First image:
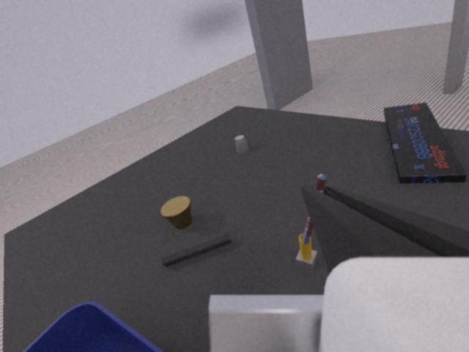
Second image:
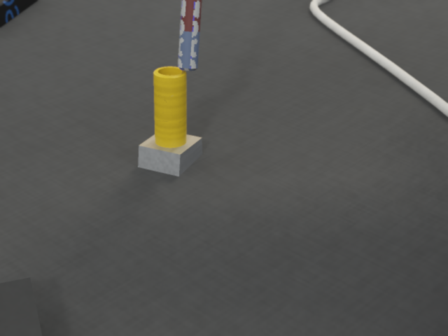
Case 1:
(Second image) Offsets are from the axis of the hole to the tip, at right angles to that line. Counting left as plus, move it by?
5 mm

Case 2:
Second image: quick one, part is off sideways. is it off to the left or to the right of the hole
to the right

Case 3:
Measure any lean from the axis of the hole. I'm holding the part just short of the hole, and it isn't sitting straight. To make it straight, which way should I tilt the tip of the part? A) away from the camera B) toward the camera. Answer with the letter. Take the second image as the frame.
A

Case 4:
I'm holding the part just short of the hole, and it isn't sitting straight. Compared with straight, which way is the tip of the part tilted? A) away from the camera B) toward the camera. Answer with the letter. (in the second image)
B

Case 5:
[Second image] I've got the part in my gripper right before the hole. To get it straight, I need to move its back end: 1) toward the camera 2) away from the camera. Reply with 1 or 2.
1

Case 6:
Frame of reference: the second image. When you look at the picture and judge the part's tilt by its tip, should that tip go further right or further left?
The tip should go further right.

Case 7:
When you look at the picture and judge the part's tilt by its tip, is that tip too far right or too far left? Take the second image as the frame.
The tip is too far left.
